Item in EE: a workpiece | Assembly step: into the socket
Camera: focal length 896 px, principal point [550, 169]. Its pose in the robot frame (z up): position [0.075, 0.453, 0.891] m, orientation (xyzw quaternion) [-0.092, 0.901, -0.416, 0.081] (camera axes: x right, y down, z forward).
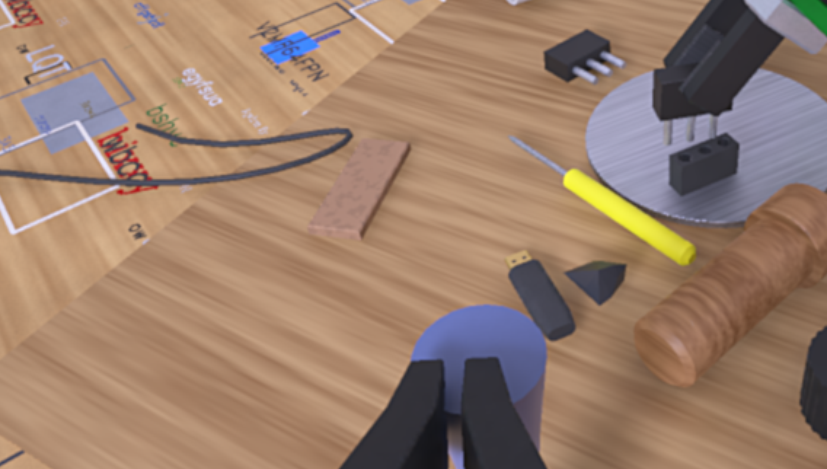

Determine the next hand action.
Turn the workpiece 15° counterclockwise, as seen from its top. Move the workpiece 5.3 mm right. Then guide it straight in.
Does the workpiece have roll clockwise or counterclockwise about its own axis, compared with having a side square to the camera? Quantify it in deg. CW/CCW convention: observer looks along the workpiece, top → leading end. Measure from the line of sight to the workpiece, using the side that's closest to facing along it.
Counterclockwise, 21°
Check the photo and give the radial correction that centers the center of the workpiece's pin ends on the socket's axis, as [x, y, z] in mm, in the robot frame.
[-5.3, -0.5, 0.0]
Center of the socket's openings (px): [704, 149]
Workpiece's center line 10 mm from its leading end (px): [691, 115]
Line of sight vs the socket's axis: 51°
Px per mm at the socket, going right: 2.9
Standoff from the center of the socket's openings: 4.2 mm
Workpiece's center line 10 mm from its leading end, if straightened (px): [690, 115]
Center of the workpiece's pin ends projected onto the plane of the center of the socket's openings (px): [689, 148]
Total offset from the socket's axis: 5.3 mm
